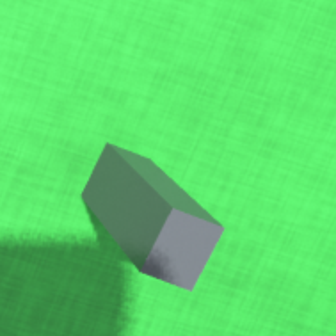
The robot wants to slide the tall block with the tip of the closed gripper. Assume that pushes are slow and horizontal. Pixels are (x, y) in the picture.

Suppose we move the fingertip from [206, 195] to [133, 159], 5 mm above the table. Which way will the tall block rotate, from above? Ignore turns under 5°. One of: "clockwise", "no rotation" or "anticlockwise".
anticlockwise
